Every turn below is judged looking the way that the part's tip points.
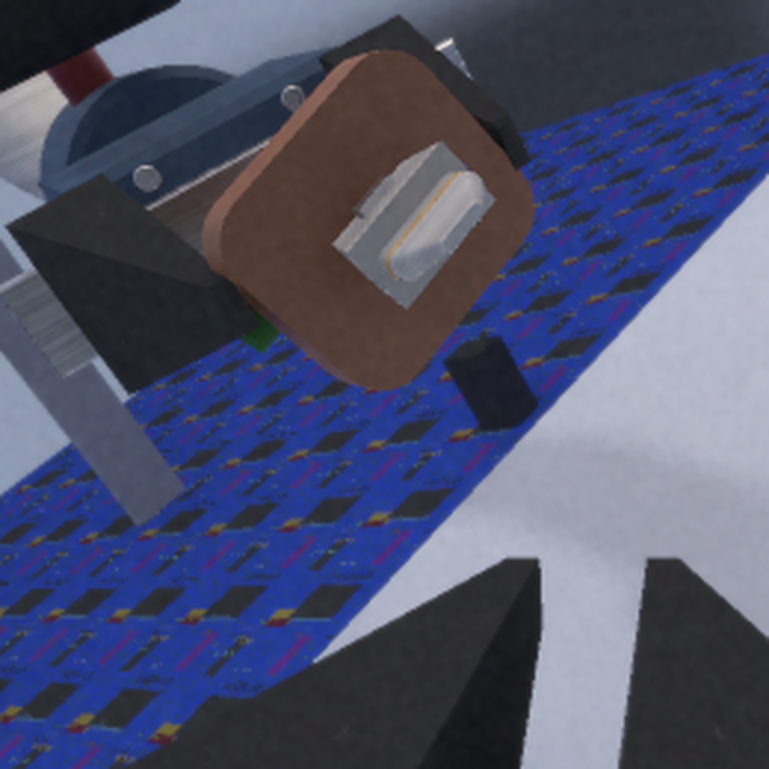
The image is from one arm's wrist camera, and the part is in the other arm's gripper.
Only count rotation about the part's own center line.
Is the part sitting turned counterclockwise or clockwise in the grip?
clockwise
